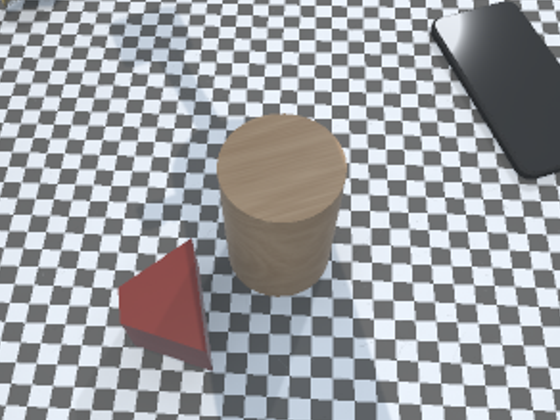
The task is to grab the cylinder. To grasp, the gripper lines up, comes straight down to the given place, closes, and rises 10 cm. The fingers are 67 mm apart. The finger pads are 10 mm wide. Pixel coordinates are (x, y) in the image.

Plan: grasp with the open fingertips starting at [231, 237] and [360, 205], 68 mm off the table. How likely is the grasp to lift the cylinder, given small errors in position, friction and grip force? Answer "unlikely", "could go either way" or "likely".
could go either way
